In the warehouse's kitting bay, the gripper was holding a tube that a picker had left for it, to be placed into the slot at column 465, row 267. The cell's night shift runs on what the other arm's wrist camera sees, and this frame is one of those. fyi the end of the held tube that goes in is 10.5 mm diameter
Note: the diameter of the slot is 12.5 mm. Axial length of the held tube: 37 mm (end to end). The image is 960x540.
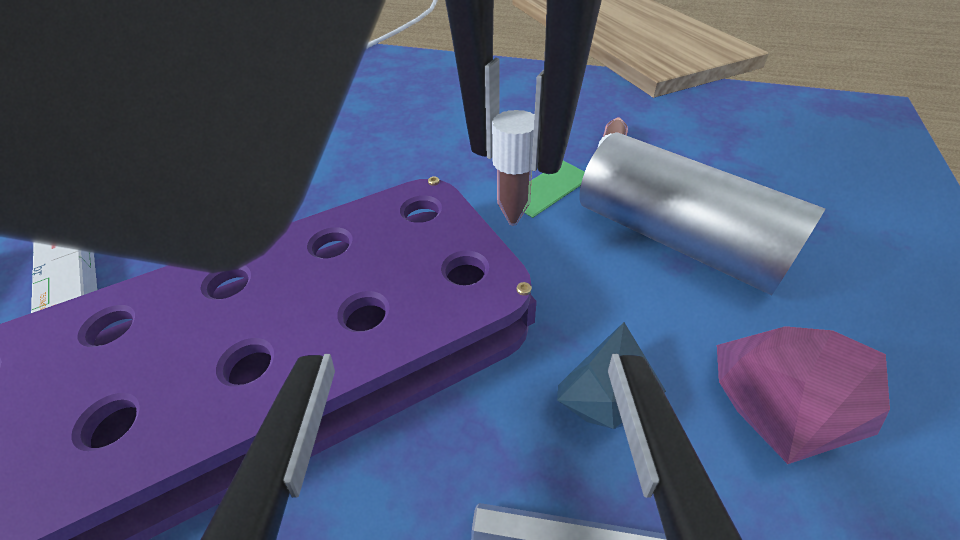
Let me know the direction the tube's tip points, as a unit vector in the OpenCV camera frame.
[0.04, 0.70, 0.71]

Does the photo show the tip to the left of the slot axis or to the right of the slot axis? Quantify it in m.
Right, 0.0157 m

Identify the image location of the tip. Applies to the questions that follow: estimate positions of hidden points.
[513, 223]

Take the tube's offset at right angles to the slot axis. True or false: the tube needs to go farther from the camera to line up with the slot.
False

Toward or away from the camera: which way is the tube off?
Away from the camera

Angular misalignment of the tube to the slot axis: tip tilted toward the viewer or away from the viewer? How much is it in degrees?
0 degrees

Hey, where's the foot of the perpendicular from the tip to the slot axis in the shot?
[464, 261]

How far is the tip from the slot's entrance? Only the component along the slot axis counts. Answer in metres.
0.0028 m

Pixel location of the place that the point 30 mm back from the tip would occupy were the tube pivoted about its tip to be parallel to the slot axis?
[515, 144]

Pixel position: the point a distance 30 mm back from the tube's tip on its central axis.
[515, 144]

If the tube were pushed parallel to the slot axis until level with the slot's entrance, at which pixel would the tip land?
[513, 229]
